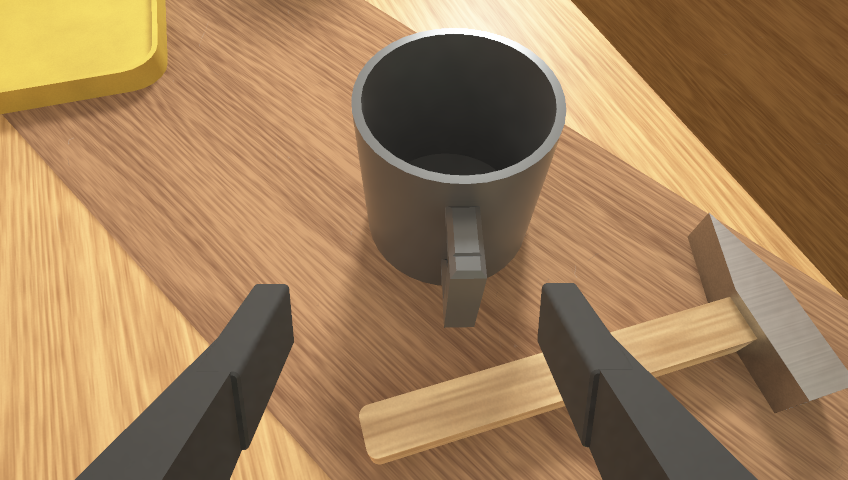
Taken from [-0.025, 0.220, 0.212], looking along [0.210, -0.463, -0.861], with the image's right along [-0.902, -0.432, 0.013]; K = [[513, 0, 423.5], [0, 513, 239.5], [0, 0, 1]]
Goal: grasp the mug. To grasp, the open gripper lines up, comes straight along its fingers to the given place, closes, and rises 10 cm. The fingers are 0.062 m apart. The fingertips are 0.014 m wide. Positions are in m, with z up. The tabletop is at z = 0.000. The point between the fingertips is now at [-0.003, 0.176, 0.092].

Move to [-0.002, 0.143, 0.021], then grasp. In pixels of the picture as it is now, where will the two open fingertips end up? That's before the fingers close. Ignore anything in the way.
[372, 313] and [526, 312]

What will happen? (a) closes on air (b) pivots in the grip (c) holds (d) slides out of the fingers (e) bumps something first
c

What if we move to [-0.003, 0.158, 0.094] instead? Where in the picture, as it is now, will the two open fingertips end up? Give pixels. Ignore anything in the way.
[326, 255] and [562, 254]
